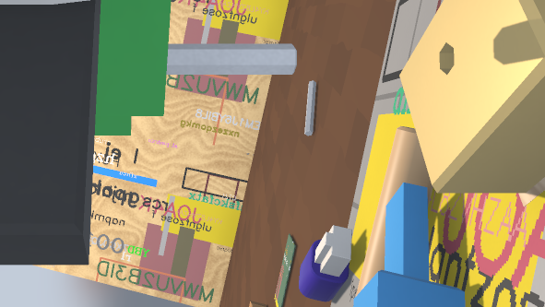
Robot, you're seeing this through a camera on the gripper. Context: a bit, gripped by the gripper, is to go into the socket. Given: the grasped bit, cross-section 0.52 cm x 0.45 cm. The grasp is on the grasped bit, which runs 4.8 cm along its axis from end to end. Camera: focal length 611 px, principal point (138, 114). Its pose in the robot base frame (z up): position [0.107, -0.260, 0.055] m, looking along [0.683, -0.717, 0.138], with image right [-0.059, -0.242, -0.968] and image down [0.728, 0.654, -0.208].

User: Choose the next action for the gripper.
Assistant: It's lined up and straight, so push it straight in.
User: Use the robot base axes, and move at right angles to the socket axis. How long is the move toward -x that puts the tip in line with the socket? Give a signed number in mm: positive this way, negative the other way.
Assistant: 0
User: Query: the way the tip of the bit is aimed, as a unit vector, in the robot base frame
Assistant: [-0.06, -0.24, -0.97]
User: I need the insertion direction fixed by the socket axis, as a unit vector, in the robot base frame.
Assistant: [-0.06, -0.24, -0.97]
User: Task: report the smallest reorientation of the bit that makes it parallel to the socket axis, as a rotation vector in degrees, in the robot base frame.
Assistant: [0, 0, 0]
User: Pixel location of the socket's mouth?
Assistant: (446, 58)
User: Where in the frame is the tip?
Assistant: (294, 59)
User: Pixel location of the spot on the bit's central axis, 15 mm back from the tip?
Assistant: (204, 59)
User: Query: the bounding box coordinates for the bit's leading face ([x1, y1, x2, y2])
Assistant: [290, 44, 297, 73]
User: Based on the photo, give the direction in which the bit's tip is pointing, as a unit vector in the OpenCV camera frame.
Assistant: [1.00, 0.00, 0.00]
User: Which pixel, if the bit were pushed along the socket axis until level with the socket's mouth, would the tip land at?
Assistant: (446, 59)
